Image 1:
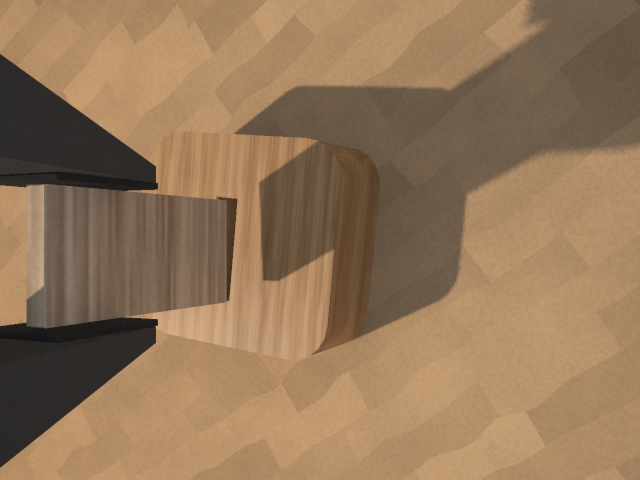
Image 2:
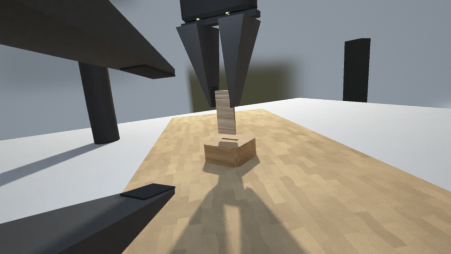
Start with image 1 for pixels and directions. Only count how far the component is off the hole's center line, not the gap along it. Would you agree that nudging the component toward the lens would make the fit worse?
Yes
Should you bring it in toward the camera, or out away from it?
Out away from it
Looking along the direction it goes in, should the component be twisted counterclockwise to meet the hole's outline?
No.
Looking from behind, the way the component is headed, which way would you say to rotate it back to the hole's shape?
Clockwise.
